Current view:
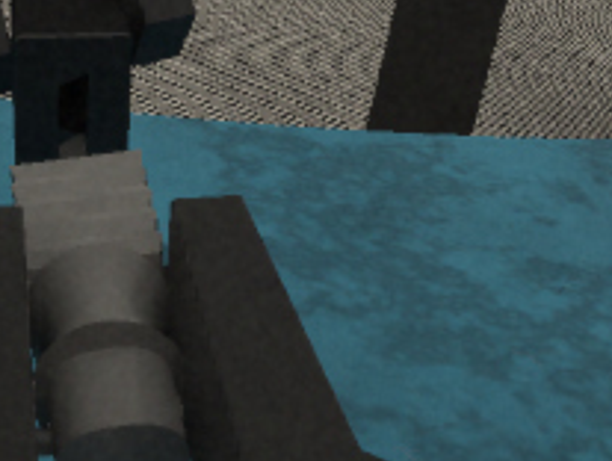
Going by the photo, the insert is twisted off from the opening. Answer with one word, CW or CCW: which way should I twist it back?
CW

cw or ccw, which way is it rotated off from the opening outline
ccw

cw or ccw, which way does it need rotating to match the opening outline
cw

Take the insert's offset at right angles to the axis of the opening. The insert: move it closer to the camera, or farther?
Farther

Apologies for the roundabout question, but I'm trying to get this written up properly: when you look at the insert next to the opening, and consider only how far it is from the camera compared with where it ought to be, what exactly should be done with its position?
Move it farther from the camera

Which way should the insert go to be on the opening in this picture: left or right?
right

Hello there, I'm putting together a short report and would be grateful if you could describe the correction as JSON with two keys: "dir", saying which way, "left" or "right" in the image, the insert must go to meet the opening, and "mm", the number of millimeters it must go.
{"dir": "right", "mm": 0.9}

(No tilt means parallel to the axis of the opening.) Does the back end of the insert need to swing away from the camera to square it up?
No
